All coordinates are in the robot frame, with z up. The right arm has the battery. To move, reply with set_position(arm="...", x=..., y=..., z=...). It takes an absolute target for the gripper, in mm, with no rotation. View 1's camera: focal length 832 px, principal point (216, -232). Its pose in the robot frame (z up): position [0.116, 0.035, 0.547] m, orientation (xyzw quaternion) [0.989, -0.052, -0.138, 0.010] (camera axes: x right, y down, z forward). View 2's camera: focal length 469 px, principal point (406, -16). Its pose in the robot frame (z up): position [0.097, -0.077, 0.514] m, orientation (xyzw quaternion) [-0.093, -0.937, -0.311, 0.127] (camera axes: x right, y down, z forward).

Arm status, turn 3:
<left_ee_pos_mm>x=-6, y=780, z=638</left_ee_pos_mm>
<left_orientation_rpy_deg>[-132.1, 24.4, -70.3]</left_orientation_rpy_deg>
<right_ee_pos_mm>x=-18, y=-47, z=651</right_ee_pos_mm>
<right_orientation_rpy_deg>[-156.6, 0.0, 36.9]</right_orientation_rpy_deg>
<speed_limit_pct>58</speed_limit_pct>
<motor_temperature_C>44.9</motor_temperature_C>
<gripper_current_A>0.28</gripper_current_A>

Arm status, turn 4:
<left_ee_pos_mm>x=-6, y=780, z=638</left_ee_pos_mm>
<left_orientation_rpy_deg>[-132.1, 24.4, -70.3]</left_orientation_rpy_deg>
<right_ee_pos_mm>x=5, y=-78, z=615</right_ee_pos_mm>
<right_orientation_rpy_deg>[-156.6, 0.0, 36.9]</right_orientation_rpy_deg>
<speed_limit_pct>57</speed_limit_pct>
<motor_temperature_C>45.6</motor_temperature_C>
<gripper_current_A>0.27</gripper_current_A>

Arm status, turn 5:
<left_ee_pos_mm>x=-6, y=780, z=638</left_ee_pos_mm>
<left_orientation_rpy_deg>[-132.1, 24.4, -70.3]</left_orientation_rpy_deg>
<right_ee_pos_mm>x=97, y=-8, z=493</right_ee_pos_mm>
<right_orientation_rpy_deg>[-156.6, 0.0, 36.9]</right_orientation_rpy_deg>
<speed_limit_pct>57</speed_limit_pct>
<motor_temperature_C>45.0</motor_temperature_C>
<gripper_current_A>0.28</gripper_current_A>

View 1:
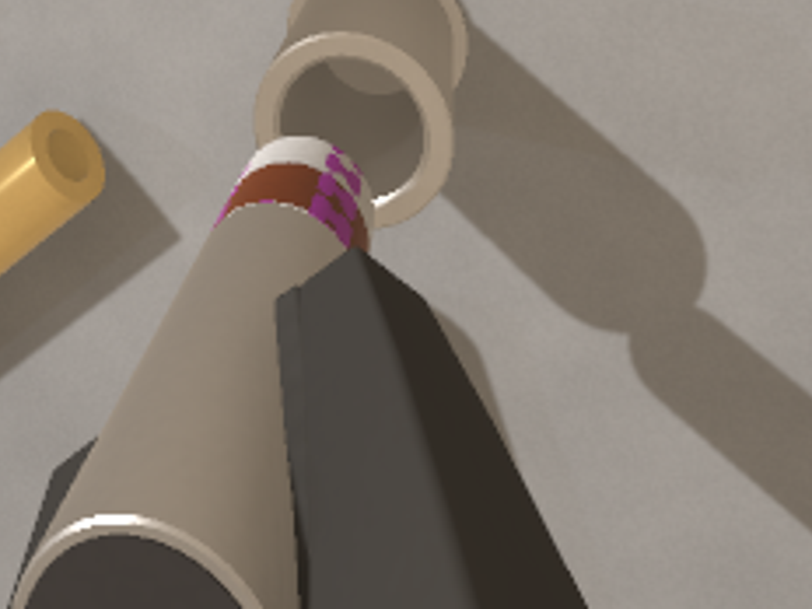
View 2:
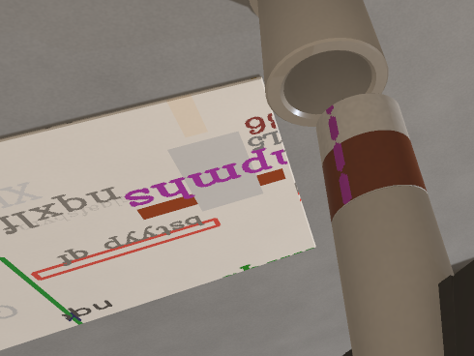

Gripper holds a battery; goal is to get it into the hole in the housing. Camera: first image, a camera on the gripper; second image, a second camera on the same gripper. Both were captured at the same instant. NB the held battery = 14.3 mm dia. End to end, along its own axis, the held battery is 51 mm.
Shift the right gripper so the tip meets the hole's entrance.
set_position(arm="right", x=101, y=-5, z=482)
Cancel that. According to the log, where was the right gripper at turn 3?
x=-18, y=-47, z=651
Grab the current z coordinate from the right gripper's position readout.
493 mm
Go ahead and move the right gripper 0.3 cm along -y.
set_position(arm="right", x=97, y=-11, z=493)
